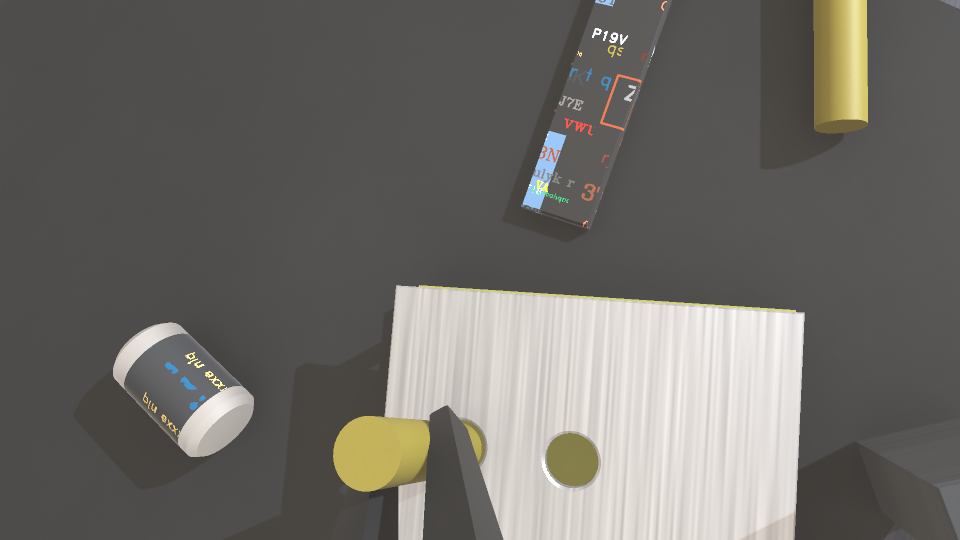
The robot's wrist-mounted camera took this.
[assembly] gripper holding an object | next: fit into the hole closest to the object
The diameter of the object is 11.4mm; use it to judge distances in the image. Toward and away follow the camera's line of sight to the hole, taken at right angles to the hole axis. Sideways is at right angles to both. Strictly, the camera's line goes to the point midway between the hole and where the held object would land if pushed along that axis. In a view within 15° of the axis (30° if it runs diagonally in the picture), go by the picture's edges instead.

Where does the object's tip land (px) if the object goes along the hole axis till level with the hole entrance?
x=460, y=446

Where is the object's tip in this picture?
x=457, y=448

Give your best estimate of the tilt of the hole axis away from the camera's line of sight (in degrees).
19

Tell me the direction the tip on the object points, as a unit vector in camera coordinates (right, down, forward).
[0.24, 0.23, 0.94]

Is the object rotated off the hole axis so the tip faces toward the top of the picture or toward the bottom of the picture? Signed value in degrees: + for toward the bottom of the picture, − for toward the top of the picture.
6

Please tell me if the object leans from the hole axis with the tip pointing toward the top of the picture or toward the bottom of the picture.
down

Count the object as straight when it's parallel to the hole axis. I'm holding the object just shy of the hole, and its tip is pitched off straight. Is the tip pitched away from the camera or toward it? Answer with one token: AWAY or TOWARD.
AWAY

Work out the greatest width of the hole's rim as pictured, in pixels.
53

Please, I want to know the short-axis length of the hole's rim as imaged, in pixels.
49

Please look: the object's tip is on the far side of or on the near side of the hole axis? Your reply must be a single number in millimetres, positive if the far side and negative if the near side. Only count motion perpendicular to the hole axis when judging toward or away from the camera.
0.0

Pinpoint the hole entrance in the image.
x=460, y=446
